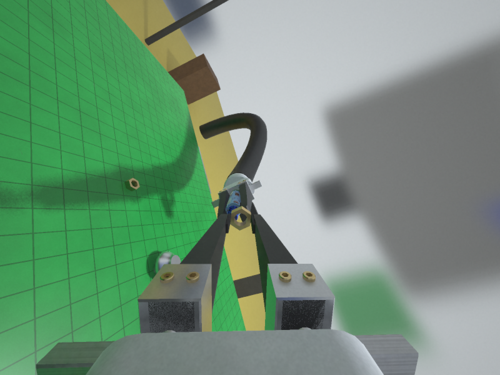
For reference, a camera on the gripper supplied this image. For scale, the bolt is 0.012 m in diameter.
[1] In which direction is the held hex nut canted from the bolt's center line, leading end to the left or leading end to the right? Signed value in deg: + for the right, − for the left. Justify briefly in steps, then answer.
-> Leading end at (240, 216)
10 mm back along its center line: (240, 219)
If it were straight, that would be at (240, 219)
The difference has a component of 0.0 px to the left
At about 1.03 px/mm, that's 0.0 / 1.03 = 0.0 mm
Its rear end leans asin(0.0 / 10) = 0° that way
=> 0
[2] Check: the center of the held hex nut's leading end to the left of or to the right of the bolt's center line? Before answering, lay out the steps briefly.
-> Leading end at (240, 216), bolt at (232, 217)
Gap along the axis ≈ 2.6 mm
Pushed straight on, it lands at (240, 215)
Its miss has a component of 8.3 px to the right
Scale that way ≈ 0.96 px/mm
Offset = 8.3 / 0.96 = 8.6 mm
=> Right
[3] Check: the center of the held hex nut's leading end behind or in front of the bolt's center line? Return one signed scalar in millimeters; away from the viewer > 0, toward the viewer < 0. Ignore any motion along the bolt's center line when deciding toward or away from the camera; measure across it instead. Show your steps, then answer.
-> Leading end at (240, 216), bolt at (232, 217)
Gap along the axis ≈ 2.6 mm
Pushed straight on, it lands at (240, 215)
Its miss has a component of 2.4 px toward the viewer
Scale that way ≈ 0.93 px/mm
Offset = 2.4 / 0.93 = 2.6 mm
=> -2.6
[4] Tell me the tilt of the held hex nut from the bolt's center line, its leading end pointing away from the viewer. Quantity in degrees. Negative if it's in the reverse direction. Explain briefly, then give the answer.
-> Leading end at (240, 216)
10 mm back along its center line: (240, 219)
If it were straight, that would be at (240, 219)
The difference has a component of 0.0 px toward the viewer
At about 0.99 px/mm, that's 0.0 / 0.99 = 0.0 mm
Its rear end leans asin(0.0 / 10) = 0° that way
=> 0
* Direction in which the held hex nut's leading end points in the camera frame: [-0.05, -0.15, 0.99]
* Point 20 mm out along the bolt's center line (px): (231, 224)
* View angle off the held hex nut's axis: 18 degrees
